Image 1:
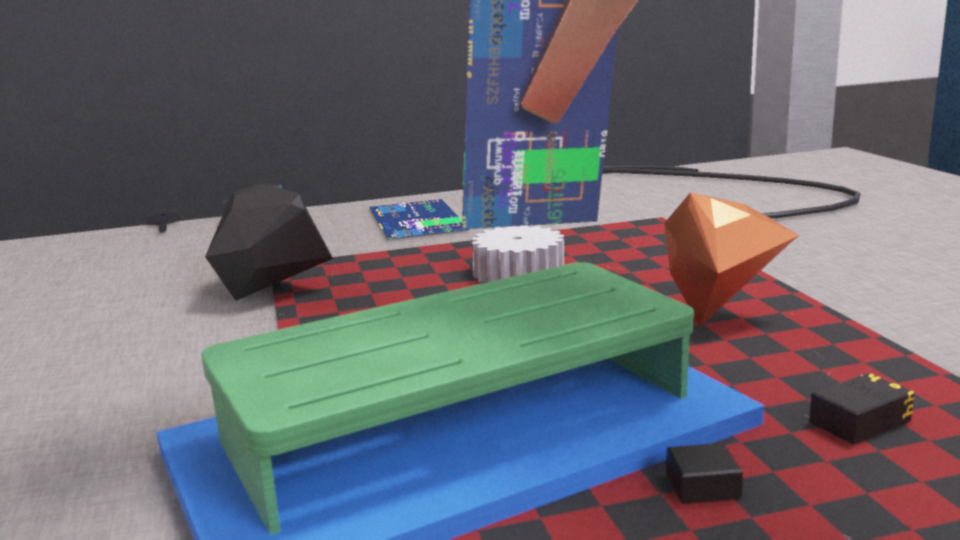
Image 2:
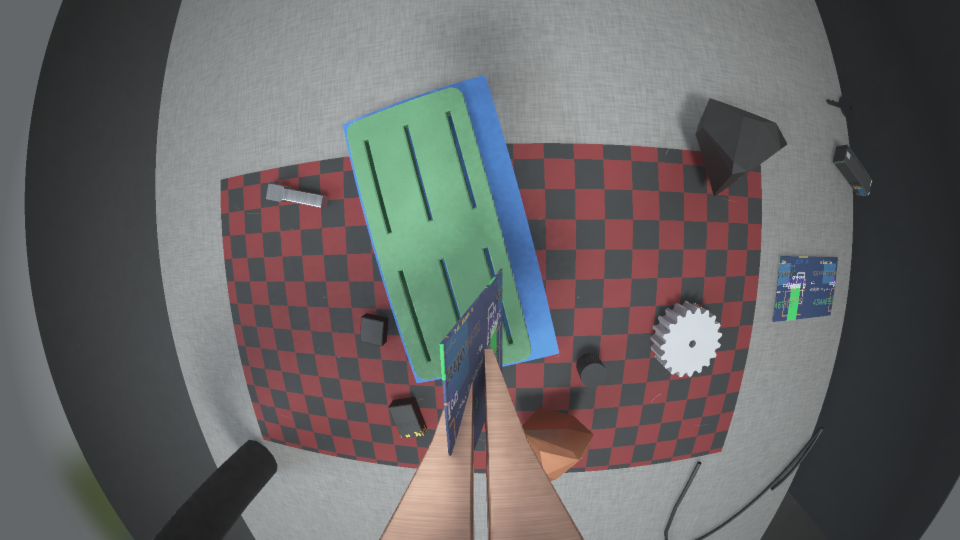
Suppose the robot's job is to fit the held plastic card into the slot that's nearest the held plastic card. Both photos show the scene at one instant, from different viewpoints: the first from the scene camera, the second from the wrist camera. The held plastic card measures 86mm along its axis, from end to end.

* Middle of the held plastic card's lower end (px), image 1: (530, 225)
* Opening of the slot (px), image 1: (516, 285)
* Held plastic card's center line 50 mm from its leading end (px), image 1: (539, 96)
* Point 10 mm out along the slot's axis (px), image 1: (515, 261)
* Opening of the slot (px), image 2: (498, 297)
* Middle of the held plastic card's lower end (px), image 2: (501, 323)
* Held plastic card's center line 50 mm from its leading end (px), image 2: (478, 372)
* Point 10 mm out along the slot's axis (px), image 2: (497, 302)
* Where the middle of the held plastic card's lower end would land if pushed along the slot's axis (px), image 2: (503, 310)
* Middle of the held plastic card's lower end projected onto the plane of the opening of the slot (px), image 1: (532, 281)
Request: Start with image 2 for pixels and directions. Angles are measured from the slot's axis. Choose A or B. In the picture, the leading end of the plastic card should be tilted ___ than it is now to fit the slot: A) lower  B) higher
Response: A
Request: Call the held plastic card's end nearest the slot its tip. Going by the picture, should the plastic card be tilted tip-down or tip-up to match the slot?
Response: tip-down
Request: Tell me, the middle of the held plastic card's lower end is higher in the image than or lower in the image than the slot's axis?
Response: Lower
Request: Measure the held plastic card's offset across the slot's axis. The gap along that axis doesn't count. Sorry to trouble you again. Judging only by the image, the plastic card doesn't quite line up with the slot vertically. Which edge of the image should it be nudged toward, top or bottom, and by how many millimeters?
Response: Top, 7.3 mm
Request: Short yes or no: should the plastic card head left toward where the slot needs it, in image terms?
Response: Yes
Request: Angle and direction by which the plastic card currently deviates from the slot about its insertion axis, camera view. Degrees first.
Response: 14.7° clockwise
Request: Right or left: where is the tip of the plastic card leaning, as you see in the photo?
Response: right
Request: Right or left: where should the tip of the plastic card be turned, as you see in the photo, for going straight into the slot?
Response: left
